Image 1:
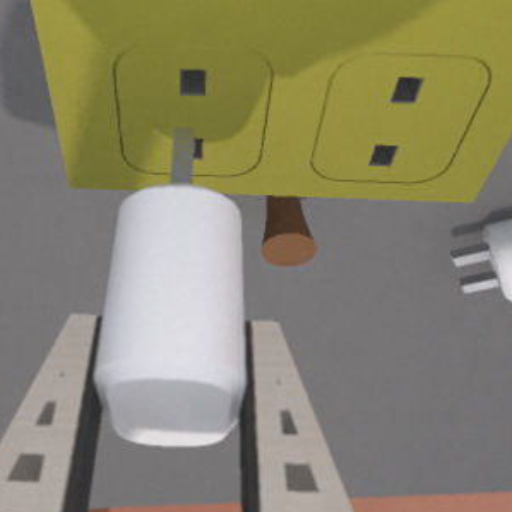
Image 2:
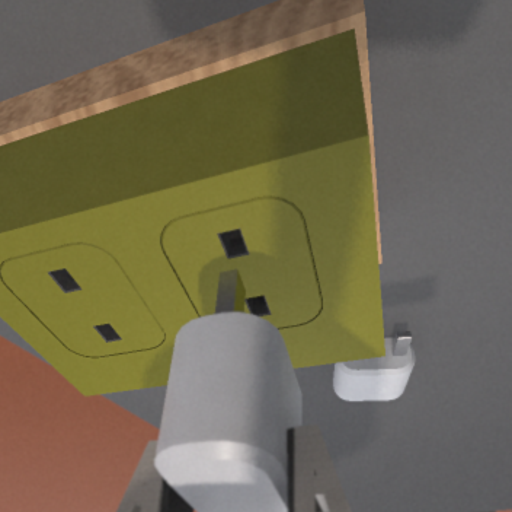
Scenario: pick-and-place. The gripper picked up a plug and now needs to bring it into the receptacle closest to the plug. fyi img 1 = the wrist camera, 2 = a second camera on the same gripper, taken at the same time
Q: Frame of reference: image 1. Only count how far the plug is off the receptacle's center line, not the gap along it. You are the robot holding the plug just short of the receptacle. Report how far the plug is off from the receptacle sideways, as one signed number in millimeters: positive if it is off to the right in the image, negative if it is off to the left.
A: -1.1 mm
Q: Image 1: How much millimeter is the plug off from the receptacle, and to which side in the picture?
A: 1.1 mm to the left
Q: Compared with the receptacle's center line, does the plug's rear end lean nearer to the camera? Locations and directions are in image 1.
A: No
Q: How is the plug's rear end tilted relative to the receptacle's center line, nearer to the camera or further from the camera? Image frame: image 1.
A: Further
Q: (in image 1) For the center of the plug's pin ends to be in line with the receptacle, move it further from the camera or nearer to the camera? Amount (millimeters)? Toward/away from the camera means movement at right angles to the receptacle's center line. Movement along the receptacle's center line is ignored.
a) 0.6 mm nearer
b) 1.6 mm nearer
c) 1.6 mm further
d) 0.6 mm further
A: b
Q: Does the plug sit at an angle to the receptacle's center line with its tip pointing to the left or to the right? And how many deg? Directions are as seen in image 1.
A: Left, 0.1 degrees
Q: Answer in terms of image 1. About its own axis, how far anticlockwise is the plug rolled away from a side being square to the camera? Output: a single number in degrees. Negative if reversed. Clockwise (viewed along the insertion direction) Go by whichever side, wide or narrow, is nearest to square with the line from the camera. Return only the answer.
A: 1.8
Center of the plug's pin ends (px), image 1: (184, 168)
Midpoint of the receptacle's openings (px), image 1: (192, 117)
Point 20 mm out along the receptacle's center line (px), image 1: (188, 189)
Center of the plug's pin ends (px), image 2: (247, 314)
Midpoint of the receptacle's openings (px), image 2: (246, 277)
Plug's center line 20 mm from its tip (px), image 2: (242, 383)
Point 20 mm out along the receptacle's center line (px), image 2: (243, 340)
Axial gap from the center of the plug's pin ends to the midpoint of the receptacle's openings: 13.6 mm
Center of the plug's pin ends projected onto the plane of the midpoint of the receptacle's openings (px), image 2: (249, 272)
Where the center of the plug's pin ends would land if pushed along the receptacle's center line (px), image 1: (187, 122)
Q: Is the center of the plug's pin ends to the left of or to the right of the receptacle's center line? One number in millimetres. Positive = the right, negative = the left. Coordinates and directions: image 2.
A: 0.6
